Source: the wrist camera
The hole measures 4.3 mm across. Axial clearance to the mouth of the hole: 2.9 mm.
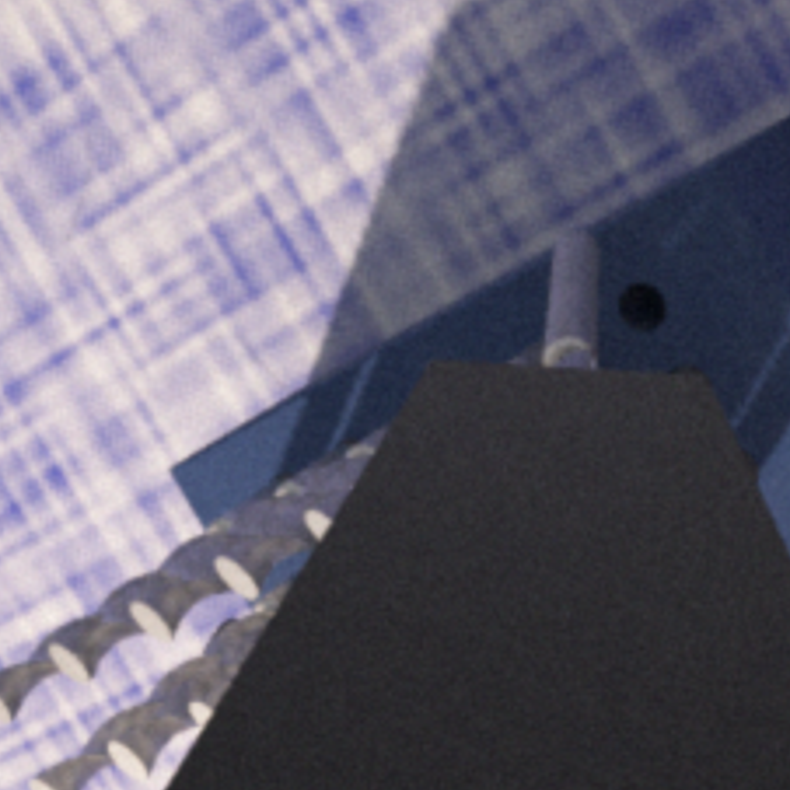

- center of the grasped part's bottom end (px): [576, 251]
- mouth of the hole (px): [642, 307]
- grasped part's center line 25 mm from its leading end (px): [570, 349]
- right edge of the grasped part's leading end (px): [599, 251]
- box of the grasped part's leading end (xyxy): [553, 229, 599, 273]
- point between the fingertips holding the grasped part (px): [564, 440]
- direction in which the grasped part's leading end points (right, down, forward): [0.03, -0.35, 0.93]
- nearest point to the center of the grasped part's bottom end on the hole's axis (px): [632, 315]
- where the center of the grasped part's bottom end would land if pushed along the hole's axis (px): [587, 244]
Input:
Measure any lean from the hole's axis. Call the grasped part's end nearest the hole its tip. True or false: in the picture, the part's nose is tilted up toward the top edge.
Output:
True
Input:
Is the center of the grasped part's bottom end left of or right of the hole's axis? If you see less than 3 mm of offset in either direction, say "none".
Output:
left
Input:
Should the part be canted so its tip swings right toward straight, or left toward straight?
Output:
Right
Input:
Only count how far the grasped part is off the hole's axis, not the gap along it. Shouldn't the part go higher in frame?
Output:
No
